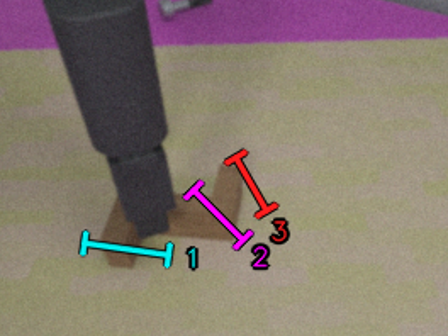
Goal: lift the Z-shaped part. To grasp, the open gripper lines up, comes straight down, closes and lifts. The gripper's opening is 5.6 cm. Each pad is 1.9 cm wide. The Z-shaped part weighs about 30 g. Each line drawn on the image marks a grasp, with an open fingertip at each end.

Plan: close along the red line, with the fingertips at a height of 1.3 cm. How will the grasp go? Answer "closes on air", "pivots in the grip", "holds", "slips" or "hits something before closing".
slips
